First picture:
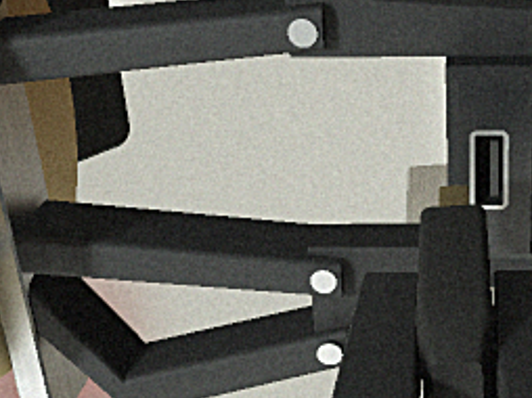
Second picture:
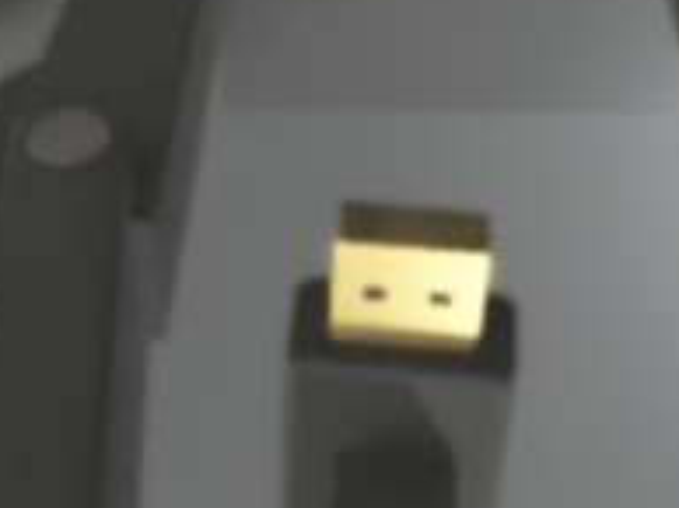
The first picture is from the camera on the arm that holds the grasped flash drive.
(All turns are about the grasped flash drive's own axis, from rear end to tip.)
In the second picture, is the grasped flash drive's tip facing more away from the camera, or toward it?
toward

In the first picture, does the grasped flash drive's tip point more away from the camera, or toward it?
away
